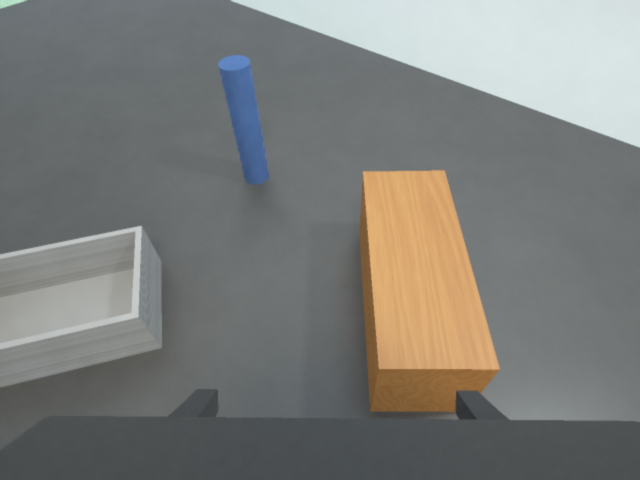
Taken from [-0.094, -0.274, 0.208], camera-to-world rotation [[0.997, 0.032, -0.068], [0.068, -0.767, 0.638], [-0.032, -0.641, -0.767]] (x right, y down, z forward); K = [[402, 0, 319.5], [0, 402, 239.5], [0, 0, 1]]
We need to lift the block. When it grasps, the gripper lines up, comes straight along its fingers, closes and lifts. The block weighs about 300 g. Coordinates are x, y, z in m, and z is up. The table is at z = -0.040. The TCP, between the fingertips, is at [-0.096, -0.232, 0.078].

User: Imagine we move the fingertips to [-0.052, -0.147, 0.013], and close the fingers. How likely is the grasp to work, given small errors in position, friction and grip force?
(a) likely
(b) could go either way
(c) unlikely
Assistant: a

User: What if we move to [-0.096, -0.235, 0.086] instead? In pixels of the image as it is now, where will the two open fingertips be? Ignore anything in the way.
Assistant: [209, 403] and [463, 404]
